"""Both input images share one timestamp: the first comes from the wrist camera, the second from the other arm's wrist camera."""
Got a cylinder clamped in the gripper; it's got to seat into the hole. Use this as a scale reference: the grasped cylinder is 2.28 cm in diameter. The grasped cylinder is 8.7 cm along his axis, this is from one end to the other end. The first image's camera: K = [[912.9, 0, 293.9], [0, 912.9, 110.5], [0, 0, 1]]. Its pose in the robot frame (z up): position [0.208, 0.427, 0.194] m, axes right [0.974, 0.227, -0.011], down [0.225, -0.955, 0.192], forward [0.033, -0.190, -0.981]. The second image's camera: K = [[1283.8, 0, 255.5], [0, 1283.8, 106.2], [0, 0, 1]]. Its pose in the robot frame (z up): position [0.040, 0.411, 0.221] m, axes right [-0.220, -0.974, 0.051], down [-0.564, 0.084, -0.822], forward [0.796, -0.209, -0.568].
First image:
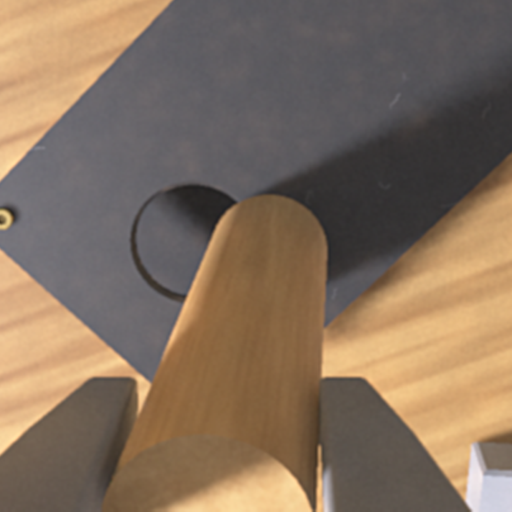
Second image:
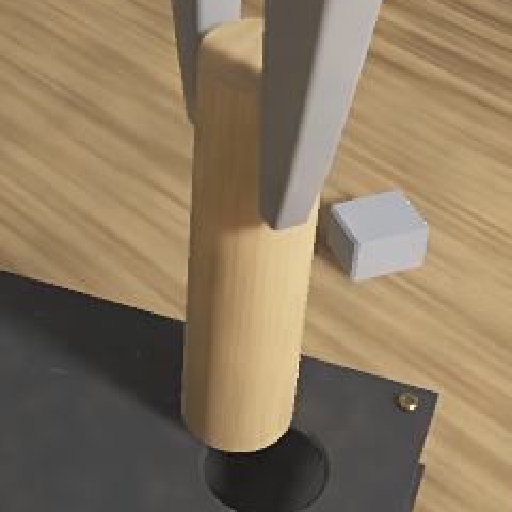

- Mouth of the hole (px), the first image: [194, 243]
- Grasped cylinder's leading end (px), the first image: [269, 250]
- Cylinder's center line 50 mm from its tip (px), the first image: [243, 368]
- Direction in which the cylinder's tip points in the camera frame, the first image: [0.05, -0.19, 0.98]
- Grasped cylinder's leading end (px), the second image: [237, 407]
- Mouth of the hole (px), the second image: [264, 464]
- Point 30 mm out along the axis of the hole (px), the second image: [273, 355]
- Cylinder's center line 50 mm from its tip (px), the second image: [252, 224]
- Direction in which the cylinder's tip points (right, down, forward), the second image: [-0.07, 0.80, 0.59]
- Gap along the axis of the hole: 0.6 mm
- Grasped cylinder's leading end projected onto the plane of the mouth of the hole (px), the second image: [236, 409]
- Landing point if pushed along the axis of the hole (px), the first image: [269, 249]
